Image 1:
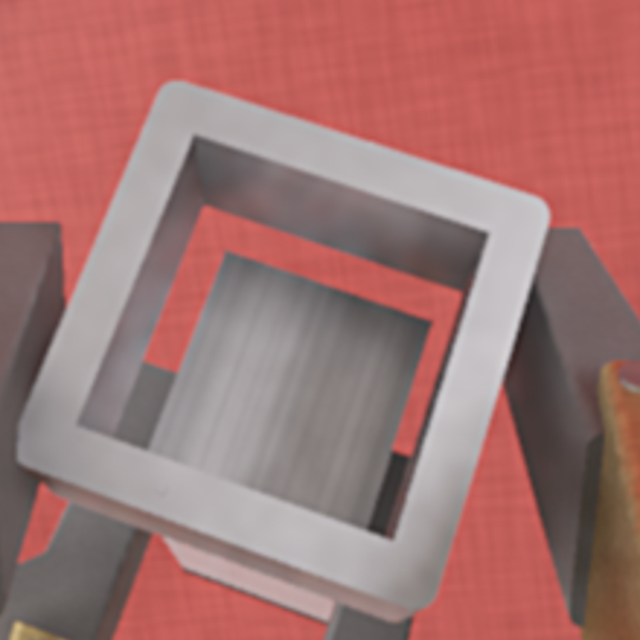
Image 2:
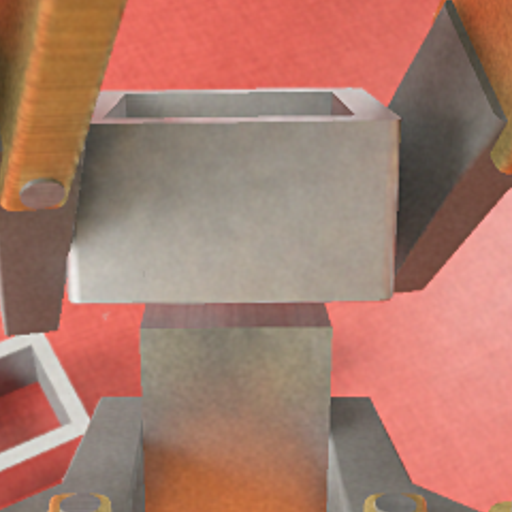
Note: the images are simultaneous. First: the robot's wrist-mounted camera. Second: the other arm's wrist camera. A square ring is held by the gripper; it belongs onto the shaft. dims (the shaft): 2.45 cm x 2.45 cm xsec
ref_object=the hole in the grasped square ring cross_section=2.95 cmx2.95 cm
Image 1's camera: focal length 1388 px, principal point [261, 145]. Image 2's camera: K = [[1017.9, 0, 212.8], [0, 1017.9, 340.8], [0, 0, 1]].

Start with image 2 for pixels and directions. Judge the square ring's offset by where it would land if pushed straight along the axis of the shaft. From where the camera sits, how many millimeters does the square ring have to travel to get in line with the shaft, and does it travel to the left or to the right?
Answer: 0.7 mm, to the right
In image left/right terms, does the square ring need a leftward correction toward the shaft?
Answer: No
